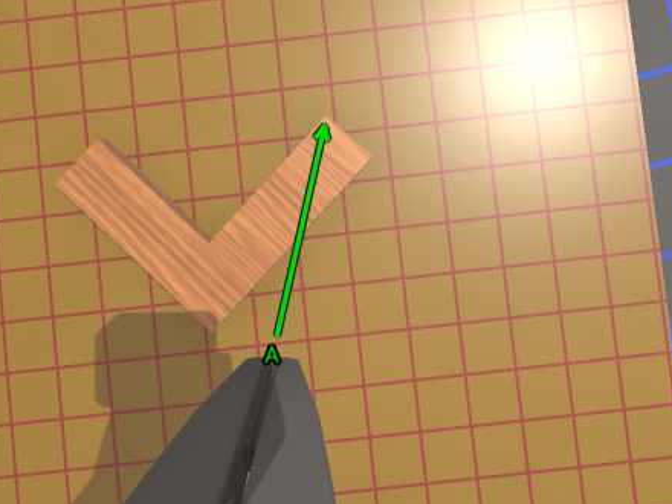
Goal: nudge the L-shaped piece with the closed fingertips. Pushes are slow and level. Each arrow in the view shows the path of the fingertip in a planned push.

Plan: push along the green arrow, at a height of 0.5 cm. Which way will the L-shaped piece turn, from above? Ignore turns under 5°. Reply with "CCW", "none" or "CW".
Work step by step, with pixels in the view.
The push goes from (277, 334) to (324, 126).
In the view, it goes mostly up.
The center of mass is at (218, 218).
The push's line passes right of the center of mass.
Pushing up, right of the center of mass, turns it counterclockwise.
Answer: CCW
